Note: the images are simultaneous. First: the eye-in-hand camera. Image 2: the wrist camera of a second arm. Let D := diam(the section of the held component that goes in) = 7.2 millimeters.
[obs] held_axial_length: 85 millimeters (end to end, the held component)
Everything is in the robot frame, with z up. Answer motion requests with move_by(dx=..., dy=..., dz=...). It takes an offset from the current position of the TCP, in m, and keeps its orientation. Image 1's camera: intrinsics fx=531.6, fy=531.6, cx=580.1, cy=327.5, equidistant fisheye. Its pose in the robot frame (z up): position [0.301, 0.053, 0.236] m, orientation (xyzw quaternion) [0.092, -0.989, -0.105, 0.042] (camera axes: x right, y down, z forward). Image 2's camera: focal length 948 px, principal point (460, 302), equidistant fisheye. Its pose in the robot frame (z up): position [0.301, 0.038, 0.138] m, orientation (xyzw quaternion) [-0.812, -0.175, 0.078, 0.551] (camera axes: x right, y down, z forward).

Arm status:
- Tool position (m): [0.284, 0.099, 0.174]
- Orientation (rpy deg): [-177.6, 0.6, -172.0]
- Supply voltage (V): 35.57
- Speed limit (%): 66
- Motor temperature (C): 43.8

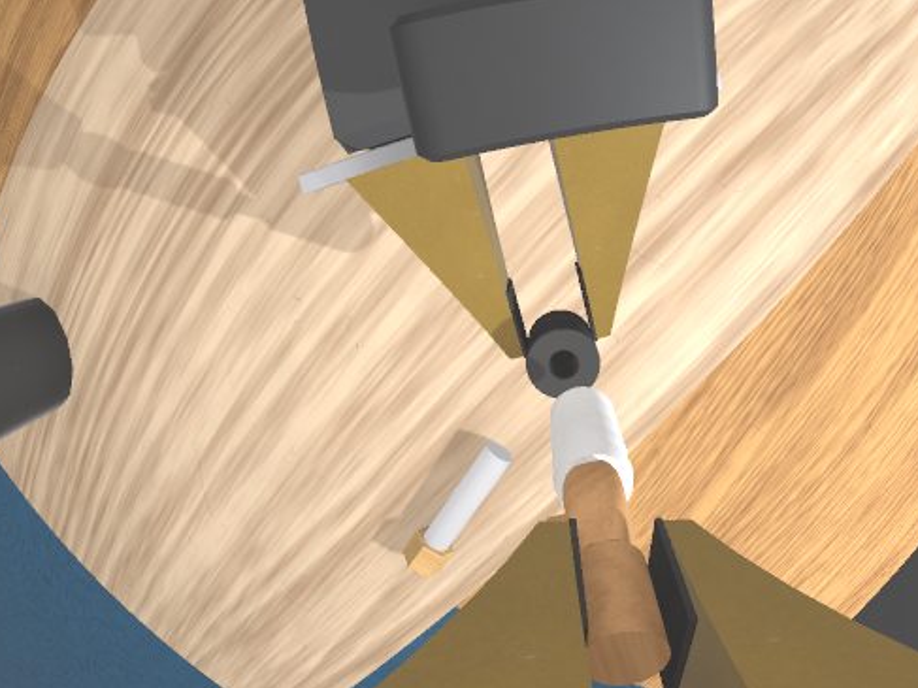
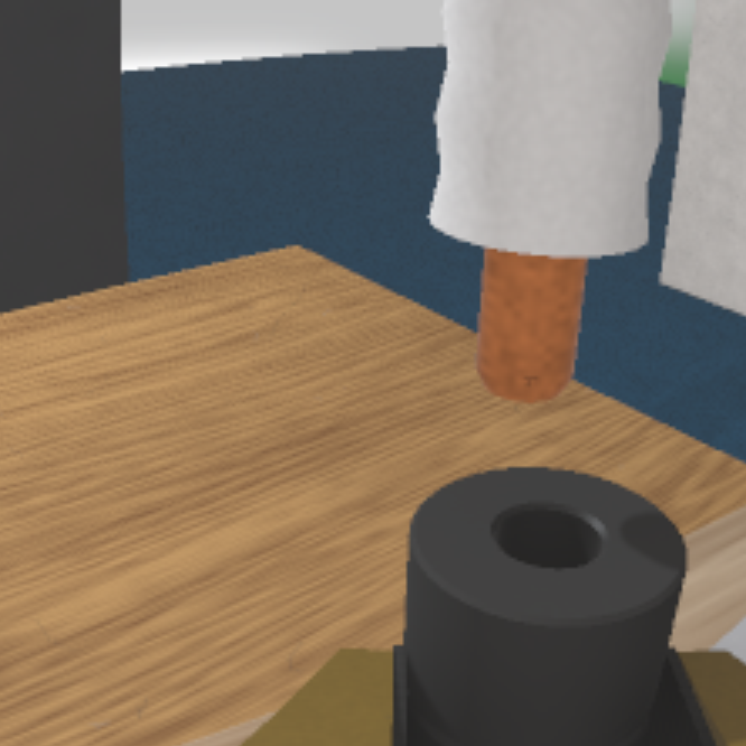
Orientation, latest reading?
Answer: [-177.6, 0.6, -172.0]
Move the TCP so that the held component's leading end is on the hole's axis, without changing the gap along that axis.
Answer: move_by(dx=0.005, dy=-0.005, dz=0.000)
